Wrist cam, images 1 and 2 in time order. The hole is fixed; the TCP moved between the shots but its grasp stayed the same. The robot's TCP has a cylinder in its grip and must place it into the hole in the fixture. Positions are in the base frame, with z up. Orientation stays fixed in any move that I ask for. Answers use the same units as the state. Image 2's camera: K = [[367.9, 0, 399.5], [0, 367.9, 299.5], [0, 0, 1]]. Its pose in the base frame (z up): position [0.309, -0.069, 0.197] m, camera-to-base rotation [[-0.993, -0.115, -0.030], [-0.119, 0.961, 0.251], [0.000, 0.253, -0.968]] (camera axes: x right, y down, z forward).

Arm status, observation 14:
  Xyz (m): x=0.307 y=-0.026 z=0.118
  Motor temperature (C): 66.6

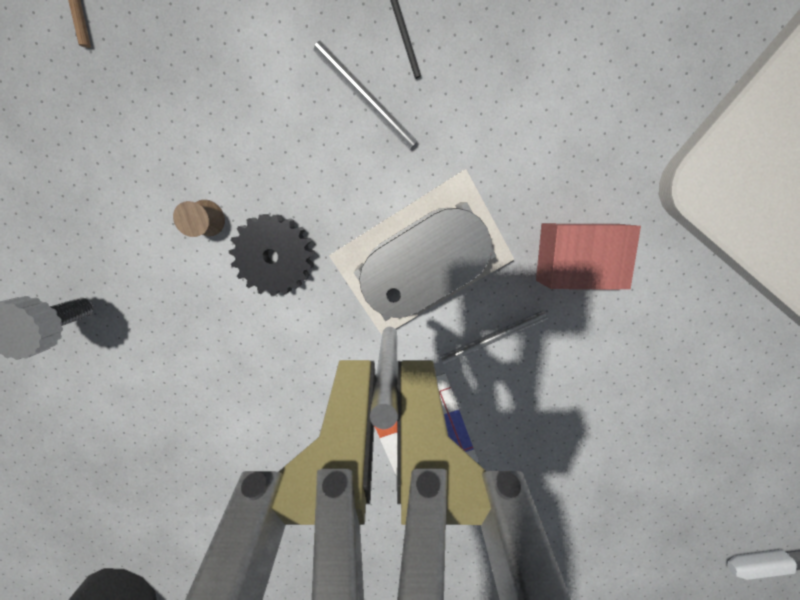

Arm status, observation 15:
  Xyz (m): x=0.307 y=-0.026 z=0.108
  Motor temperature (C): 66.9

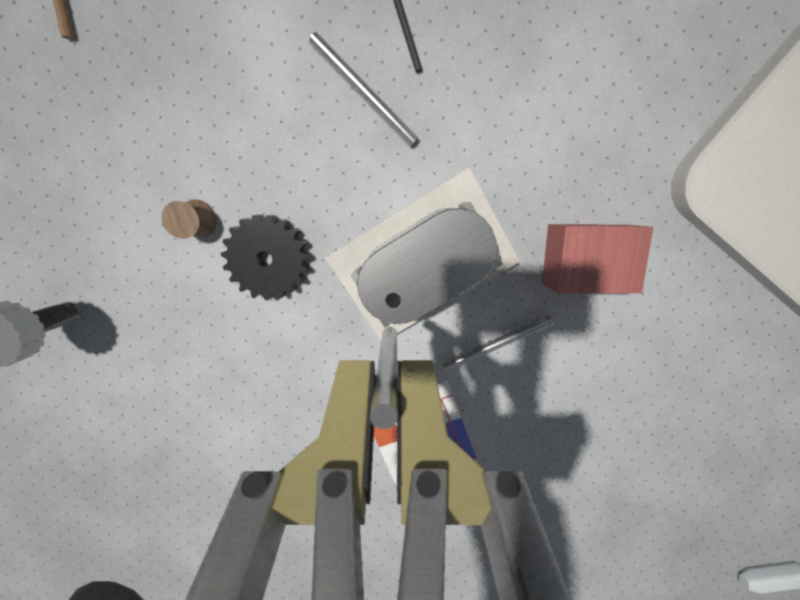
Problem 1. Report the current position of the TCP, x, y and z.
x=0.307 y=-0.026 z=0.108

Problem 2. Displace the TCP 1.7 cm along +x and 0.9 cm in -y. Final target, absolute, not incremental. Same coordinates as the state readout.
x=0.324 y=-0.035 z=0.108

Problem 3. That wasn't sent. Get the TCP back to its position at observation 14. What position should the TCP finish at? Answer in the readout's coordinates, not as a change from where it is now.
x=0.307 y=-0.026 z=0.118
